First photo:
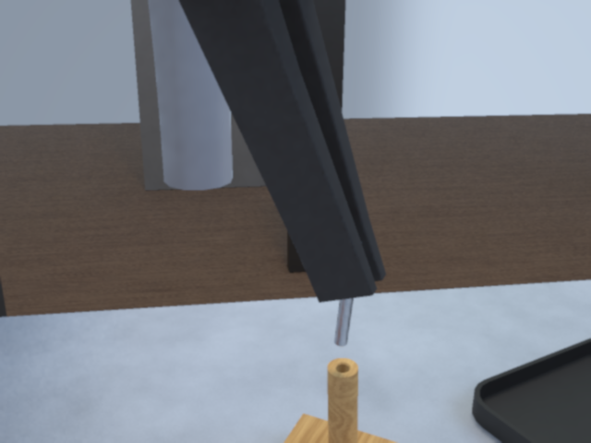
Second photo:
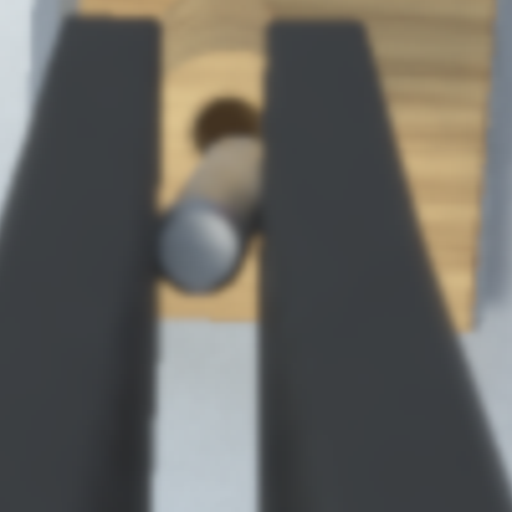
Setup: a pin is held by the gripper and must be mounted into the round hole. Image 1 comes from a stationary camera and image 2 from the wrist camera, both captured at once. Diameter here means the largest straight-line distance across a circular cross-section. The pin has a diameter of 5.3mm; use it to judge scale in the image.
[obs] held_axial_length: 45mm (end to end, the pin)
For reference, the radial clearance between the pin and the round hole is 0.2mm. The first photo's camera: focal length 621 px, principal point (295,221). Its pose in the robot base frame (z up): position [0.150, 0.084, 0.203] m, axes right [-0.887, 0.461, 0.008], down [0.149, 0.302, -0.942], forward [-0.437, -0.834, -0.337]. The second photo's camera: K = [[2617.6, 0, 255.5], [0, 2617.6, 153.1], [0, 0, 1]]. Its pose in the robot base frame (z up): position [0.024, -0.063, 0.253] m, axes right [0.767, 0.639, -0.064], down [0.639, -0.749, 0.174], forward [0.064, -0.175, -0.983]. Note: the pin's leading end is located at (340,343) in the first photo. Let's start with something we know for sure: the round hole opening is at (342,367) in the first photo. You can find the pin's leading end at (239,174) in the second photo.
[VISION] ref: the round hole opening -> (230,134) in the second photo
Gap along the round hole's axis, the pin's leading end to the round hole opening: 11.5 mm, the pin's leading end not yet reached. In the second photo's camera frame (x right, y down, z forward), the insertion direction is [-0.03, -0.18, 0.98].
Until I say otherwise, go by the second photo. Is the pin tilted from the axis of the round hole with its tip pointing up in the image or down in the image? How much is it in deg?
6° down
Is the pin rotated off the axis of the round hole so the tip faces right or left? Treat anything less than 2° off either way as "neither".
Right
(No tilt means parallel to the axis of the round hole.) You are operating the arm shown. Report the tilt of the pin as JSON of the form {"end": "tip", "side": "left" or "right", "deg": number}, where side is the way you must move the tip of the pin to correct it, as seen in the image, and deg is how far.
{"end": "tip", "side": "left", "deg": 4}
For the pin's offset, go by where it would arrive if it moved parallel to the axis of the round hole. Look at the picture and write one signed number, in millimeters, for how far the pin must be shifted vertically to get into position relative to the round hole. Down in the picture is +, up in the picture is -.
-0.8 mm
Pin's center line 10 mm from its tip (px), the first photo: (343,322)
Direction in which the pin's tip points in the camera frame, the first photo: [-0.09, 0.92, 0.39]
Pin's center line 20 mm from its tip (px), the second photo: (223,202)
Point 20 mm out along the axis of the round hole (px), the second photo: (236,187)
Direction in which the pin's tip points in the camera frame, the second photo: [0.04, -0.08, 1.00]
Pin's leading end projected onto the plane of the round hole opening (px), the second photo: (235,144)
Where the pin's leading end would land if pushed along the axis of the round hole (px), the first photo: (340,367)
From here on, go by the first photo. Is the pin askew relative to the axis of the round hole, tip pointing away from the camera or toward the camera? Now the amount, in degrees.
2° toward
